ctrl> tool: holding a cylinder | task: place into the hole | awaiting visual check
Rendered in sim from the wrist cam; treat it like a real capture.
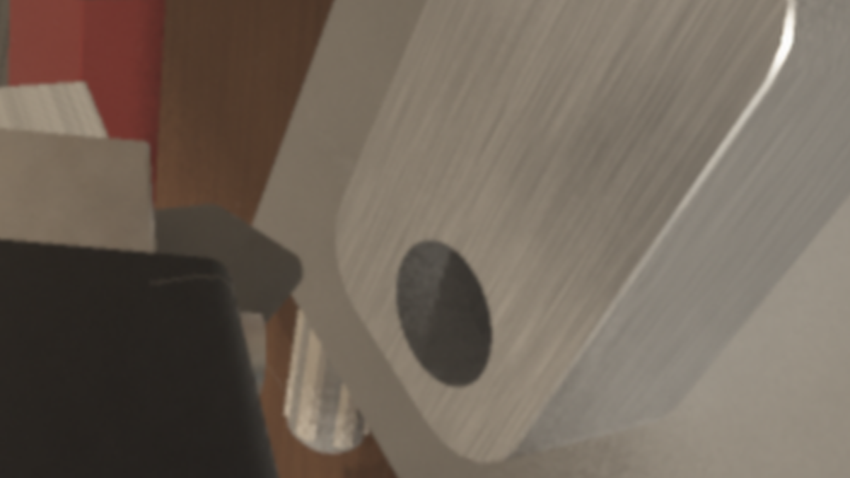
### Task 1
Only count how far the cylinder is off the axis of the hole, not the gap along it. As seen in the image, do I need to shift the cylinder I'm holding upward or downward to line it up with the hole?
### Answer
downward
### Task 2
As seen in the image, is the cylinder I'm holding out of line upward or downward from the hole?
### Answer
upward
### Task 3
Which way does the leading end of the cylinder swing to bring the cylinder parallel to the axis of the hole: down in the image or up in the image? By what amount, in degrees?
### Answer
1 deg up
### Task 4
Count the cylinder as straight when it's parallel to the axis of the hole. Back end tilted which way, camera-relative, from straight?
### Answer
Toward the camera.
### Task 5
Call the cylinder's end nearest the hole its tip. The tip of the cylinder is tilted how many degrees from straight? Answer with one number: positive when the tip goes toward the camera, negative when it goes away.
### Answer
-2°
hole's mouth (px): (440, 312)
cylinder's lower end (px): (294, 269)
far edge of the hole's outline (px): (398, 317)
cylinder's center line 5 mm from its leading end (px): (256, 274)
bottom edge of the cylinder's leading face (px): (297, 285)
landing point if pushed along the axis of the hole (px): (435, 247)
